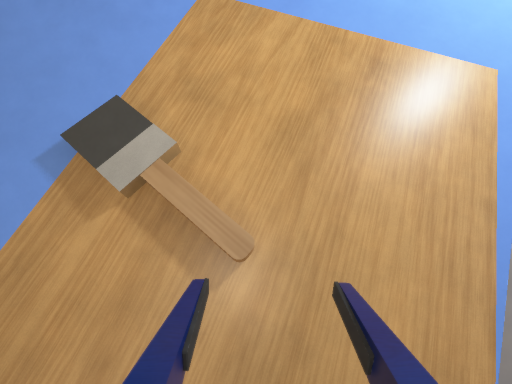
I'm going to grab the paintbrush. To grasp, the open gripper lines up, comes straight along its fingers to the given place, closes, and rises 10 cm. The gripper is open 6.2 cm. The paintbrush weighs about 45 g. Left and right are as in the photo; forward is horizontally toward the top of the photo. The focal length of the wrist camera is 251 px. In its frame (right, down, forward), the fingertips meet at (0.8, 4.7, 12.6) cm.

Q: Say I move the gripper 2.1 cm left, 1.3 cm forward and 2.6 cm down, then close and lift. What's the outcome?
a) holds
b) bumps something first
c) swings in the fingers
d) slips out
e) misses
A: e

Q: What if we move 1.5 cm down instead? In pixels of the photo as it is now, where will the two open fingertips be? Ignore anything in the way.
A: (213, 286) and (324, 289)

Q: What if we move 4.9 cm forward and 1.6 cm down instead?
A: (218, 204) and (316, 207)
